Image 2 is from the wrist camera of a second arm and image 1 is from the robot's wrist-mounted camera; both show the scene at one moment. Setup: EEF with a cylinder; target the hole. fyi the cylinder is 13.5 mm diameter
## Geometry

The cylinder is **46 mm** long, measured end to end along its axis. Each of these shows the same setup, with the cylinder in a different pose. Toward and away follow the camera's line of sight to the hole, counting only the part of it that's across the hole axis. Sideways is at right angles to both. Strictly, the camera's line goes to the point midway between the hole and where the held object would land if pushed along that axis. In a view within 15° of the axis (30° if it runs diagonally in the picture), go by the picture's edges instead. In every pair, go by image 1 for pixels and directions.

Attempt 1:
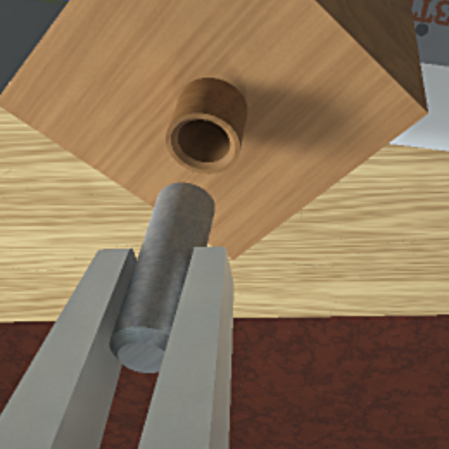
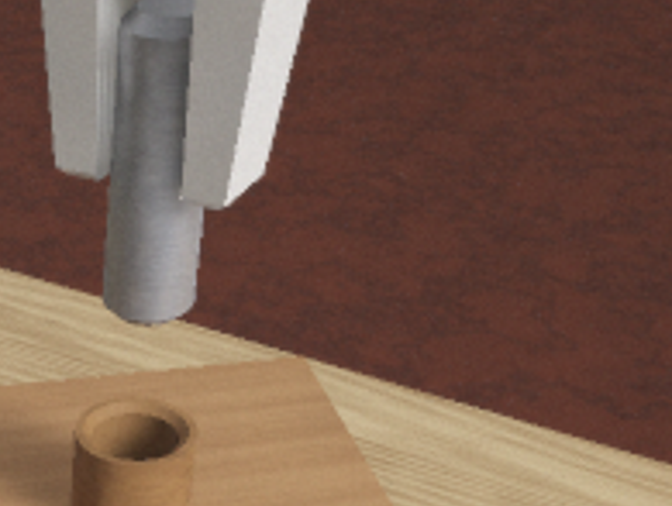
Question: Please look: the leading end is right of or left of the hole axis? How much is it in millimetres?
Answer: 0.0 mm

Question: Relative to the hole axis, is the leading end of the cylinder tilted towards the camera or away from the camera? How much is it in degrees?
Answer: 0°

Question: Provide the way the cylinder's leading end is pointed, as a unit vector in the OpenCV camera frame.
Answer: [0.00, -0.69, 0.73]

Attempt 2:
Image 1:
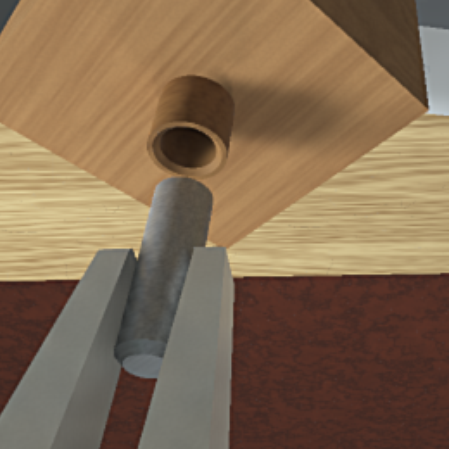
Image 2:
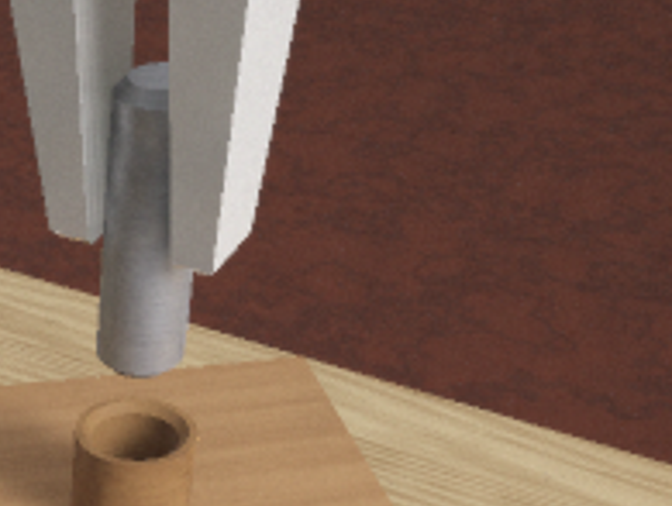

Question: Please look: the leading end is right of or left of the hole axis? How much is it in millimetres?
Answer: 1.5 mm right

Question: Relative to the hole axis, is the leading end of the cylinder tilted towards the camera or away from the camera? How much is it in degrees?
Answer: 0°

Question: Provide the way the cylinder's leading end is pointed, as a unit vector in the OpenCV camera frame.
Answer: [-0.01, -0.77, 0.64]

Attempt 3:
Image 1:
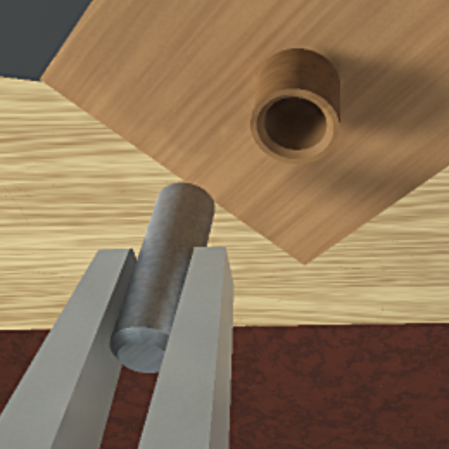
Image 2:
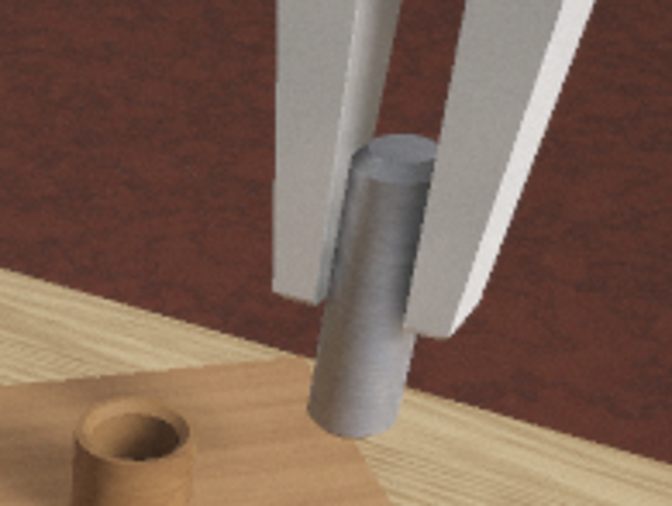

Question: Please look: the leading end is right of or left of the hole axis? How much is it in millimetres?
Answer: 20.3 mm left

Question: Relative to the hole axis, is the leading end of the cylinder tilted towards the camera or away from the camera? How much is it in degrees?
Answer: 0°

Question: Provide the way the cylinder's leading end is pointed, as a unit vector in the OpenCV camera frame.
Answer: [0.00, -0.69, 0.73]

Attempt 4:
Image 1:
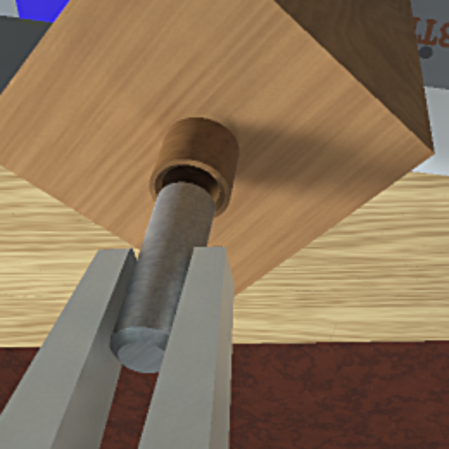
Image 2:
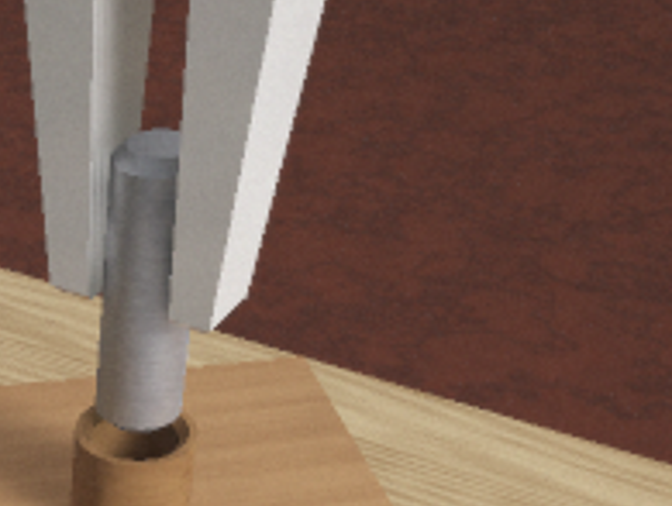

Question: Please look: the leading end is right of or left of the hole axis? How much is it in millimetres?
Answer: 0.0 mm

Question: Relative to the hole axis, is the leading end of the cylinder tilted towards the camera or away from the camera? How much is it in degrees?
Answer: 0°

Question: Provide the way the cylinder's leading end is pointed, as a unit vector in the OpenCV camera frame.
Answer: [0.00, -0.69, 0.73]

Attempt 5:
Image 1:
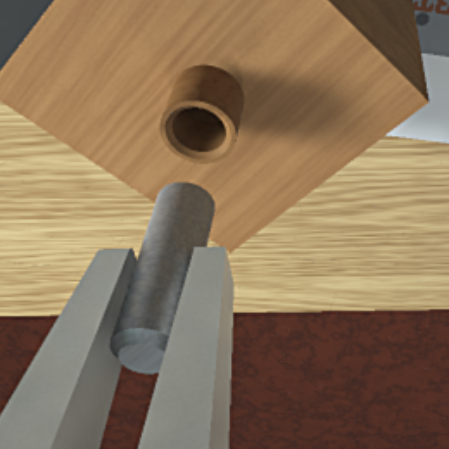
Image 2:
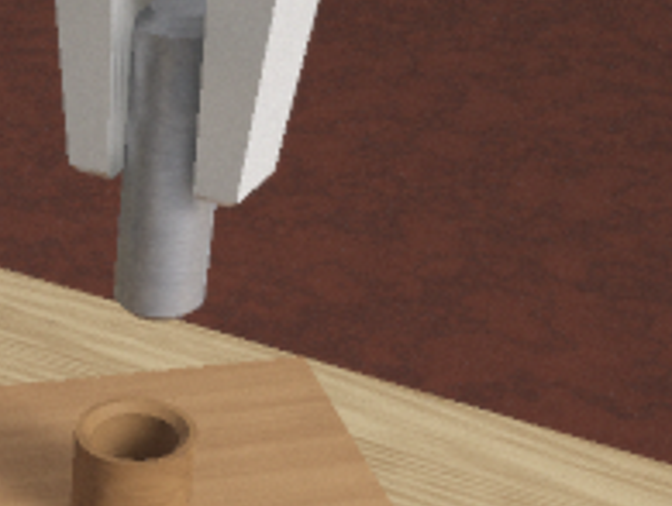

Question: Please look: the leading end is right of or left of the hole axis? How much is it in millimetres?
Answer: 1.8 mm right

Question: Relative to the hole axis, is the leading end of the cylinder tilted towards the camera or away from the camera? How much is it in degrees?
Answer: 0°

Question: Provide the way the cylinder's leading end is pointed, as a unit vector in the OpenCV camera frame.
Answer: [0.00, -0.70, 0.72]
